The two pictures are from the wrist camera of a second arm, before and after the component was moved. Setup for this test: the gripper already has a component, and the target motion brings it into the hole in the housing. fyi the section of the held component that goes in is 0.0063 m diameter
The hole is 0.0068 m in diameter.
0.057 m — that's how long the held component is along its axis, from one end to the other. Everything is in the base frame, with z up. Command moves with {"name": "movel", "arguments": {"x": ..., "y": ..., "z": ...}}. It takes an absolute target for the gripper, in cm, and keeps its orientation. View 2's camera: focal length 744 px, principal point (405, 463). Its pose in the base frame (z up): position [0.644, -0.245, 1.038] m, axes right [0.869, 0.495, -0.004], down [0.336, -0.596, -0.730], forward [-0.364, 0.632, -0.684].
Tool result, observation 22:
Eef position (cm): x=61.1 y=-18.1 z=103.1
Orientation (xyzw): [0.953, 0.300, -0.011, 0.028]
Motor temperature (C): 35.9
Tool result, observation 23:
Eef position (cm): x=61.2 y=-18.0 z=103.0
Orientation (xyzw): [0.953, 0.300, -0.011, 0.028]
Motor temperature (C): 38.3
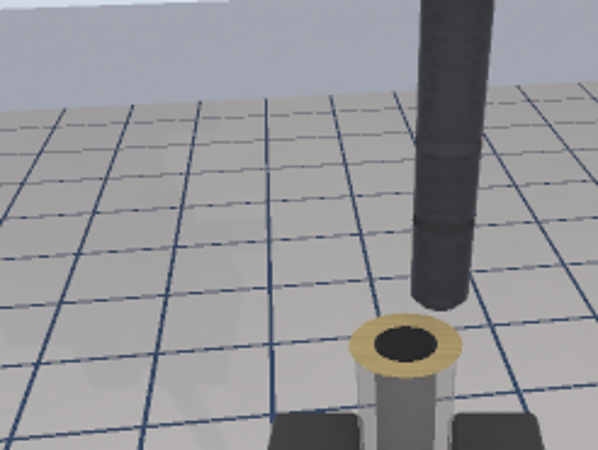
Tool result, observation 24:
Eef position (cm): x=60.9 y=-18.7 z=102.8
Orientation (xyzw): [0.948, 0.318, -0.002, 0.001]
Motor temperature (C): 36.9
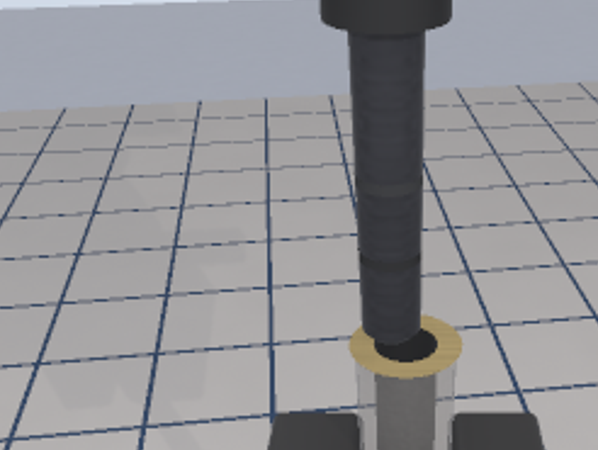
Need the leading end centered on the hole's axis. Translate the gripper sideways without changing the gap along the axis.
{"name": "movel", "arguments": {"x": 61.1, "y": -18.8, "z": 102.8}}

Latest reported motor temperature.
36.9 C
